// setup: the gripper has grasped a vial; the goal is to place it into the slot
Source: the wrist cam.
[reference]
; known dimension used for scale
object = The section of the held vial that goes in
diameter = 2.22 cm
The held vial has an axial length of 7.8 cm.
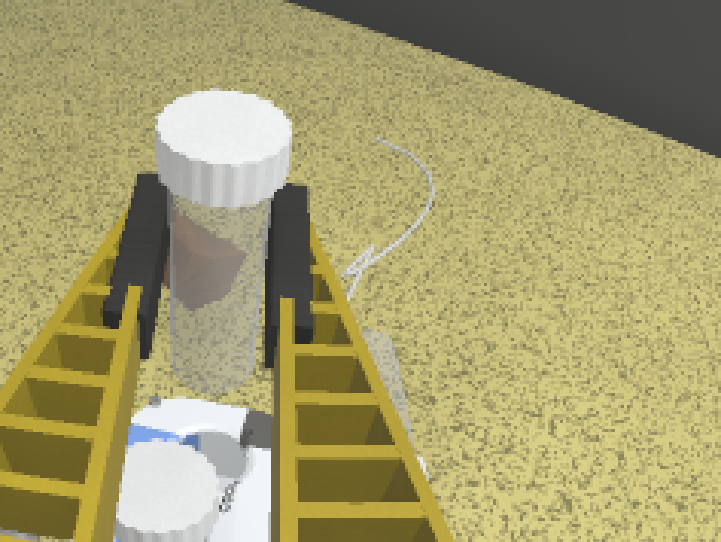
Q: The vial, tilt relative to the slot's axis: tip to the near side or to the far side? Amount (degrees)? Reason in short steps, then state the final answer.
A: If it were straight, the vial would be seen about 46° from end-on
It's seen about 37° from end-on
Its rear end leans 46 - 37 = 9° to the near side, so its tip points to the far side
Answer: far side, 9 degrees

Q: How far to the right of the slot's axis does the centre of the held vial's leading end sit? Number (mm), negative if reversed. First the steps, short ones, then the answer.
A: Tip at (212, 363), slot at (208, 457)
Gap along the axis ≈ 41.8 mm
Pushed straight in, it lands at (211, 456)
Its miss has a component of 3.4 px right
Scale that way ≈ 3.22 px/mm
Offset = 3.4 / 3.22 = 1.1 mm
Answer: 1.1

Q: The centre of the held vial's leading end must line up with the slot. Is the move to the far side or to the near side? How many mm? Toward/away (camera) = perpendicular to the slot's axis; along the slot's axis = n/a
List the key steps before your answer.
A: Tip at (212, 363), slot at (208, 457)
Gap along the axis ≈ 41.8 mm
Pushed straight in, it lands at (211, 456)
Its miss has a component of 0.7 px to the far side
Scale that way ≈ 2.42 px/mm
Offset = 0.7 / 2.42 = 0.3 mm
Answer: near side, 0.3 mm
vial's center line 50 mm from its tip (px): (218, 229)
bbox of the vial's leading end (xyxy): [176, 335, 248, 392]
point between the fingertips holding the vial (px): (221, 202)
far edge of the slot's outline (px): (208, 428)
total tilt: 9 degrees
